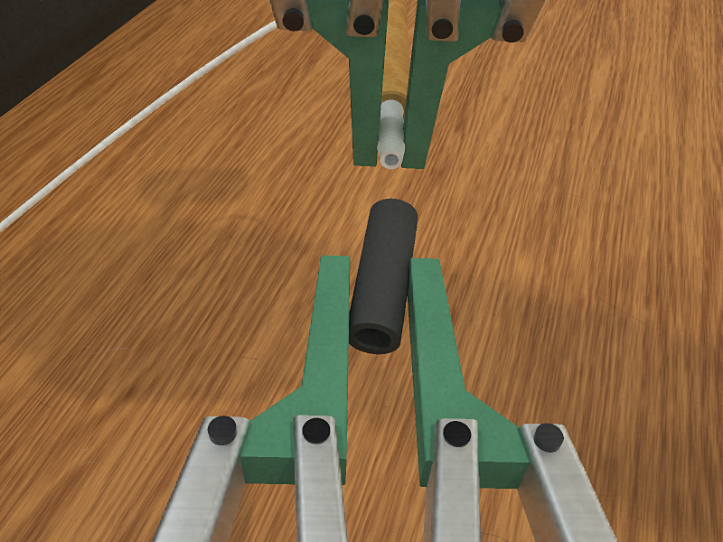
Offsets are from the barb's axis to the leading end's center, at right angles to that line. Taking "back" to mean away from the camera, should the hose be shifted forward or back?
forward
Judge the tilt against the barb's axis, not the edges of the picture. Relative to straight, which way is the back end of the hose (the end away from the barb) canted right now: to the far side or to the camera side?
Far side
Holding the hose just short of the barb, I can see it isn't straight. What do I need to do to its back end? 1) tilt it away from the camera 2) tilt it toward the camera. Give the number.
2
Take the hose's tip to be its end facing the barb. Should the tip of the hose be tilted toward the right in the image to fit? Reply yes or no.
no
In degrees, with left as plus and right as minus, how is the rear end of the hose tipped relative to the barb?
+8°
